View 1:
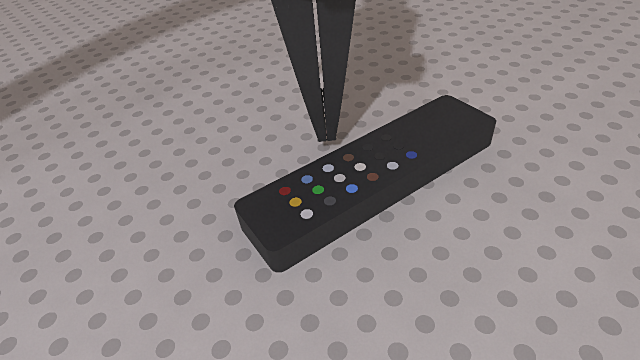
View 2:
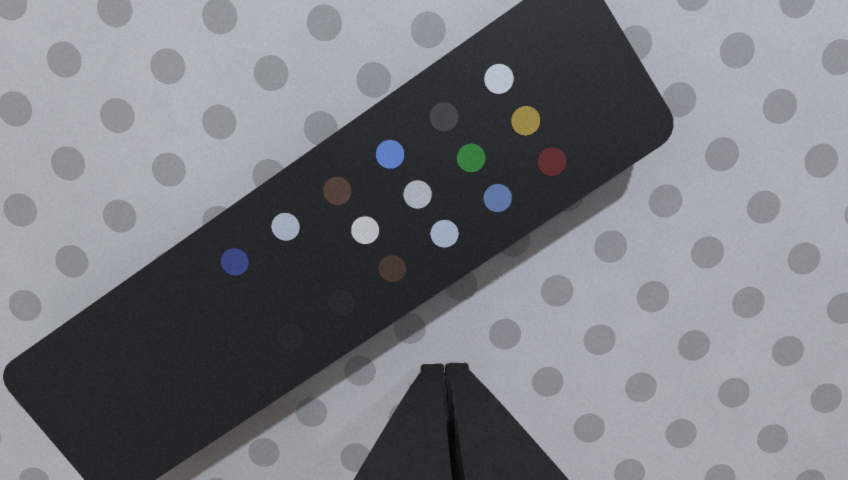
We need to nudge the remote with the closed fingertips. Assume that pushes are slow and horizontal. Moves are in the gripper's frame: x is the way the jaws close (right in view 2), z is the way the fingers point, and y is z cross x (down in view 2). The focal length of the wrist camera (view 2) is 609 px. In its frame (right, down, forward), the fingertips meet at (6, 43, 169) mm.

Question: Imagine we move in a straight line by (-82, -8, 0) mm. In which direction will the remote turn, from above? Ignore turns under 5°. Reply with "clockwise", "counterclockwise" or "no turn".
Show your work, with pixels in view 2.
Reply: The push goes from (445, 395) to (146, 376).
In view 2, it goes mostly left.
The center of mass is at (332, 249).
The push's line passes below the center of mass.
Pushing left, below the center of mass, turns it clockwise.
Answer: clockwise
